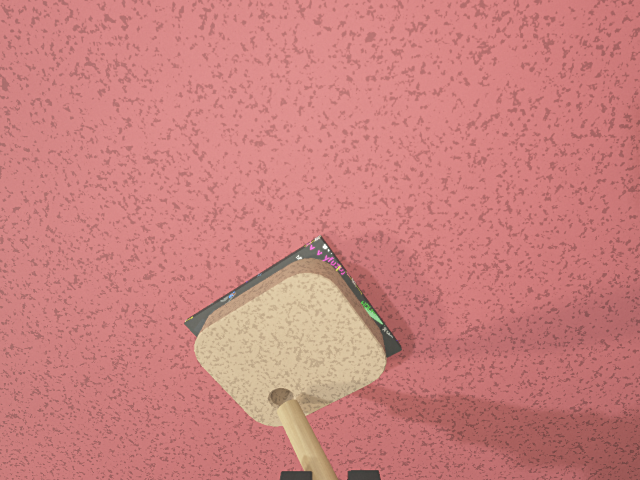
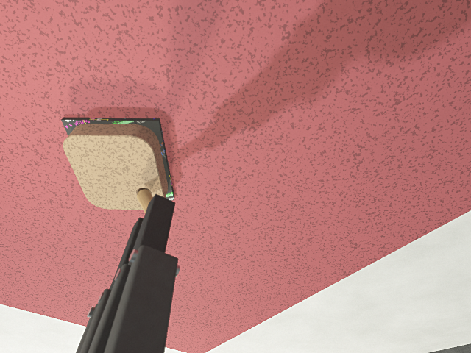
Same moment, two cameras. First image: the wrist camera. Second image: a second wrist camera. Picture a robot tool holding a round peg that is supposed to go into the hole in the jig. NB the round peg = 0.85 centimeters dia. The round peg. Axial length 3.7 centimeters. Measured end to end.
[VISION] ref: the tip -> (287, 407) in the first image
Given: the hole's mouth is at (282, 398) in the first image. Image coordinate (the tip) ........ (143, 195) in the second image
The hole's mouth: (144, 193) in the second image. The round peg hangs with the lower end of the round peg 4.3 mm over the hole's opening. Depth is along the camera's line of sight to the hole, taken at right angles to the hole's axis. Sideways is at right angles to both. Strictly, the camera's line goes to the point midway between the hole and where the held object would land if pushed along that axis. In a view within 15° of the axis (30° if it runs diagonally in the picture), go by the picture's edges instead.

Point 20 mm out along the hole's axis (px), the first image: (274, 443)
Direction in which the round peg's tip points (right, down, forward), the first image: [-0.48, -0.56, 0.68]
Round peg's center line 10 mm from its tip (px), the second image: (147, 202)
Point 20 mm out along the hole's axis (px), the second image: (135, 216)
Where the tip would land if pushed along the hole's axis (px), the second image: (145, 190)
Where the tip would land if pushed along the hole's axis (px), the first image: (288, 398)
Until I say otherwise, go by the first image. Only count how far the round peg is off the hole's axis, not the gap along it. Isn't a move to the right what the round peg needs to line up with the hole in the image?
No
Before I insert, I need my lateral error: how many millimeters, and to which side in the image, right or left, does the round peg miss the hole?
2.5 mm, right
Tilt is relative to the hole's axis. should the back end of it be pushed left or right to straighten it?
left
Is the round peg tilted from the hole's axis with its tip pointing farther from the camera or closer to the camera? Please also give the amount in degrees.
Closer, 12.8°
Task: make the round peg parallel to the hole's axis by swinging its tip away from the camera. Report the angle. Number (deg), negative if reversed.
12.8
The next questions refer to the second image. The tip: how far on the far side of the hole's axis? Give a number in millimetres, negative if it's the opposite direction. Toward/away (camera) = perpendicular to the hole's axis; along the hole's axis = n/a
-2.6
